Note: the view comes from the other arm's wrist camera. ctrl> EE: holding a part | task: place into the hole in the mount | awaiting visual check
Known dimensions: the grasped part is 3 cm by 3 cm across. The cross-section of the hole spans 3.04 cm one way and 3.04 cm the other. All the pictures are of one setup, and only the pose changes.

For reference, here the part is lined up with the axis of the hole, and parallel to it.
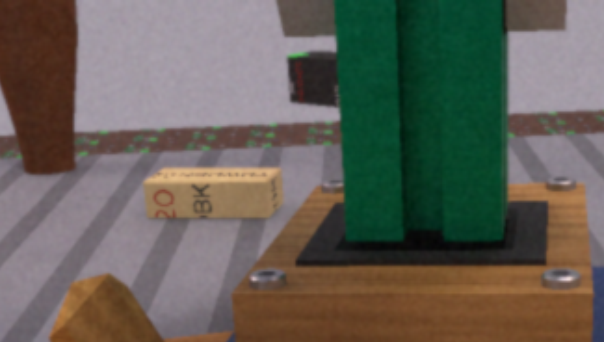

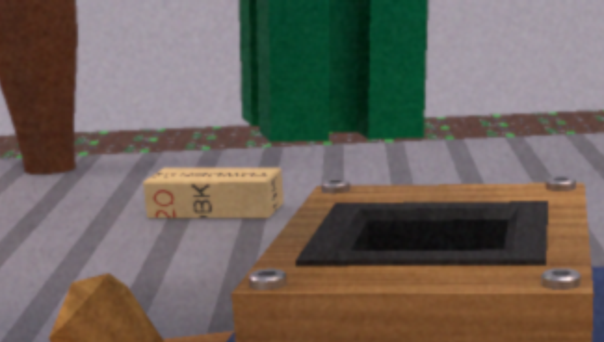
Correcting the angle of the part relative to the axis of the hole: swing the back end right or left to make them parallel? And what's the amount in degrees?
3 degrees left

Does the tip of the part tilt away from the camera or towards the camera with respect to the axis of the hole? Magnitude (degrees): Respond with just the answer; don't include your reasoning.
1 degree towards

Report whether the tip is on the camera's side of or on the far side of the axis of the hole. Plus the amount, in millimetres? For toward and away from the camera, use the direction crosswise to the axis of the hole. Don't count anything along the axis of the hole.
4.2 mm to the far side
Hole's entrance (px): [430, 228]
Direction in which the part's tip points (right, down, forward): [-0.02, 0.92, 0.39]
